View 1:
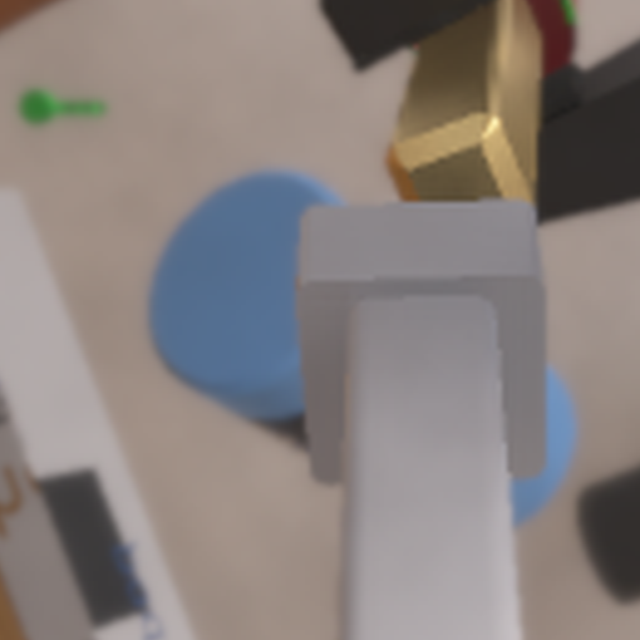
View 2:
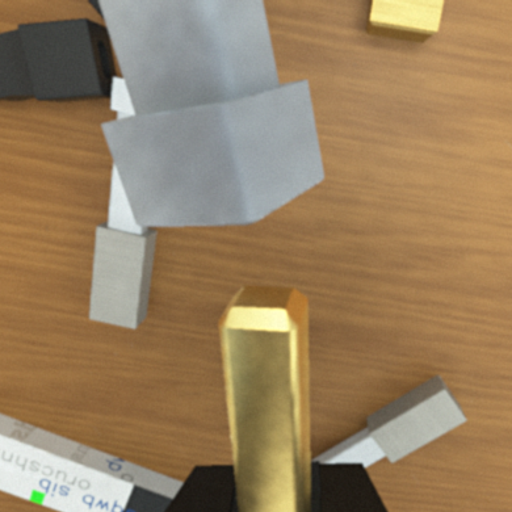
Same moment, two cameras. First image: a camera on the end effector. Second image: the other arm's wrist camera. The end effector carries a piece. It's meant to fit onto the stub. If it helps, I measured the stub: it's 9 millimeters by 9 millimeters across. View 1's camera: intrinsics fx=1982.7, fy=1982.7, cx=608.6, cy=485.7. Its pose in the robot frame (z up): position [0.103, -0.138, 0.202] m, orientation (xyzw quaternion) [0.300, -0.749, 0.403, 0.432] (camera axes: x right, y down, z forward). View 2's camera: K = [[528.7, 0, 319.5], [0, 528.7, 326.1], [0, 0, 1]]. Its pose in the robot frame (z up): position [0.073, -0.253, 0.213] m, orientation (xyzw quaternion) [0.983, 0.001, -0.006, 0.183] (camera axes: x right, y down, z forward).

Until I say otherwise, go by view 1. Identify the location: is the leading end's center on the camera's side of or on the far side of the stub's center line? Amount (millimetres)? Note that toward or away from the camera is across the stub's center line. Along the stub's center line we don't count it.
5 mm to the far side
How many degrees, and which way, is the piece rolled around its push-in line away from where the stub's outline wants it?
21° clockwise.
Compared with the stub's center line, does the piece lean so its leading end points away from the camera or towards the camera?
Towards
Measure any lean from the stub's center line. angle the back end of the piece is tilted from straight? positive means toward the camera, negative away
-8°
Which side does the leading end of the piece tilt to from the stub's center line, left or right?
Left
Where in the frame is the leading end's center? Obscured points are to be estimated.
(423, 302)
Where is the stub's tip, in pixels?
(458, 192)
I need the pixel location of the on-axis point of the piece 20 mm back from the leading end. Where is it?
(426, 468)
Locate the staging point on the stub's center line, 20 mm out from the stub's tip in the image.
(443, 291)
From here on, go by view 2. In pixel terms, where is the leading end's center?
(233, 202)
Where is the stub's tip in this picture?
(264, 296)
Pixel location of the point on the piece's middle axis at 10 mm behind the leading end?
(208, 105)
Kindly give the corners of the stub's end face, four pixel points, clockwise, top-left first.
(244, 284), (294, 287), (286, 310), (231, 307)
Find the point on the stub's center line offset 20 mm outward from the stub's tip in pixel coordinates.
(253, 104)
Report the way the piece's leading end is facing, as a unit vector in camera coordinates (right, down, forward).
[0.18, 0.87, 0.46]
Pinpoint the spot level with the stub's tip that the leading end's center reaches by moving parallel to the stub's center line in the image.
(240, 282)
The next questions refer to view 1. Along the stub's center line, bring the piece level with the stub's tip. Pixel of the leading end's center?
(431, 254)
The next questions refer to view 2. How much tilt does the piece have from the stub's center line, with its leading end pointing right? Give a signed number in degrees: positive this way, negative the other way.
10
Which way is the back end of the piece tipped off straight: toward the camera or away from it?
The back end is tipped away from the camera.
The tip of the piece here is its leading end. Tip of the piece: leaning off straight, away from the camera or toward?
Toward
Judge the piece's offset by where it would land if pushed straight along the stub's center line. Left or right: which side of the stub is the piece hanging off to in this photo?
left
